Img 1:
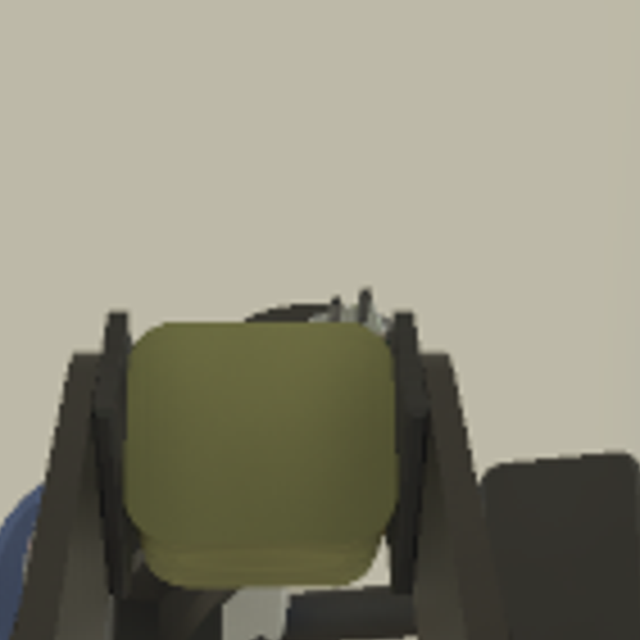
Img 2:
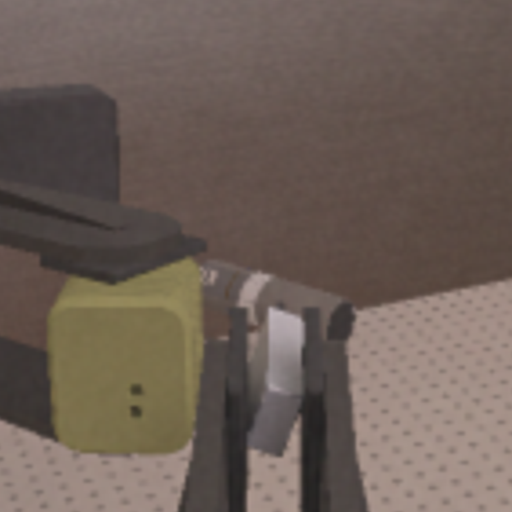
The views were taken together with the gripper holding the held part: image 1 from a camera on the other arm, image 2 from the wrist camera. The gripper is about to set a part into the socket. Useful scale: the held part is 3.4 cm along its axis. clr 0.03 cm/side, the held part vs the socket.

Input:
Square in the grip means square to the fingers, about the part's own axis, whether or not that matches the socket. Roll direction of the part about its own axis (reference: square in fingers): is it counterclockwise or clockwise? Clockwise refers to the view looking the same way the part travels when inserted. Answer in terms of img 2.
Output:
clockwise
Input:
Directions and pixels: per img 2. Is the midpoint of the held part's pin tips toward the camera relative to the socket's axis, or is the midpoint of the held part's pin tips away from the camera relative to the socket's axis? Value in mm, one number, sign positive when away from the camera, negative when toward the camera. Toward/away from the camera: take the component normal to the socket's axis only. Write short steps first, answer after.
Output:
Img 2: tip at [275, 316], socket at [135, 402]
Img 1: tip at [351, 296], socket at [229, 471]
Let g be the gap along the axis, d the offset away from img 2's camera, and s the offset to the right in img 2
s ≈ 17.6 mm
In img 2 it looks -16.7 mm out along the axis: 0.43 g + 0.9 d - 0.11 s = -16.7
In img 1 it looks 15.0 mm across the axis (right is positive): -1.0 d - 0.08 s = 15.0
Solving: g = 0.0 mm, d = -16.4 mm
=> -16.4
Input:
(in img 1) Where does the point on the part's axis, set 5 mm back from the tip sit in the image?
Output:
[348, 313]
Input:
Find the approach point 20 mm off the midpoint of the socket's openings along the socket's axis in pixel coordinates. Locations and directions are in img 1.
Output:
[233, 515]
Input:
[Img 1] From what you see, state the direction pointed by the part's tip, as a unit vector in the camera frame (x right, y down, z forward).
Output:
[0.00, -0.35, -0.94]
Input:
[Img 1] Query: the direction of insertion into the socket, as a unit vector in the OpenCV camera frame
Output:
[0.00, -0.35, -0.94]
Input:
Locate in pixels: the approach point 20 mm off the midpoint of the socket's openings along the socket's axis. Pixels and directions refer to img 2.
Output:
[117, 467]
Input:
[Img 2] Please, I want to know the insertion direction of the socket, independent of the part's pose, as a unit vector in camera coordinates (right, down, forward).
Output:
[-0.01, -0.36, 0.93]
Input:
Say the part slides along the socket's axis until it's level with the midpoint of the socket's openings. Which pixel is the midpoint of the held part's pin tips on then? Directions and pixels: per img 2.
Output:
[275, 316]
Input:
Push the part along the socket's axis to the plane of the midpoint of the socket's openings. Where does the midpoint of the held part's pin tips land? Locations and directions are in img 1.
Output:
[351, 296]
